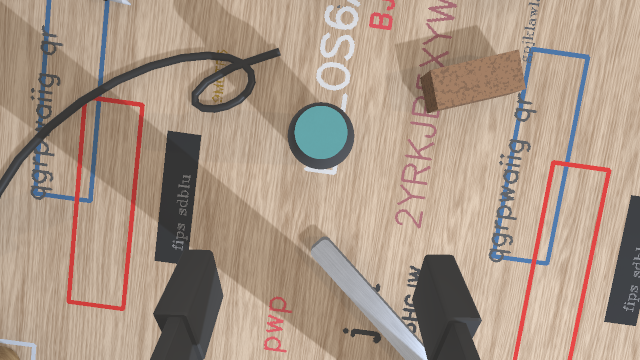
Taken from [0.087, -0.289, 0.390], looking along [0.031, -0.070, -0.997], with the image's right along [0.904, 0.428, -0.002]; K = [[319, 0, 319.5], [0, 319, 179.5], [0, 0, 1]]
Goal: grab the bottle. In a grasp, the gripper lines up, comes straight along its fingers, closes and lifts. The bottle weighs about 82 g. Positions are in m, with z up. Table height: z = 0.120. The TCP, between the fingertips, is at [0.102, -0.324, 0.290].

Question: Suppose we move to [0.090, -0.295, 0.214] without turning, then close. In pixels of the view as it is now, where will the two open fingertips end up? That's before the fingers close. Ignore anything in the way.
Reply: [262, 166] and [378, 168]

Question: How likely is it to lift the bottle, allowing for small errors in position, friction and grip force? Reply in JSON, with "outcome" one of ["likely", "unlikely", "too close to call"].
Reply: {"outcome": "unlikely"}

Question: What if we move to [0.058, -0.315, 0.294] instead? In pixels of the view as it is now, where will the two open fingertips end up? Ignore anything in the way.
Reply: [90, 191] and [302, 196]

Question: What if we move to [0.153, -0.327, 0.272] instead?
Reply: [351, 319] and [518, 322]
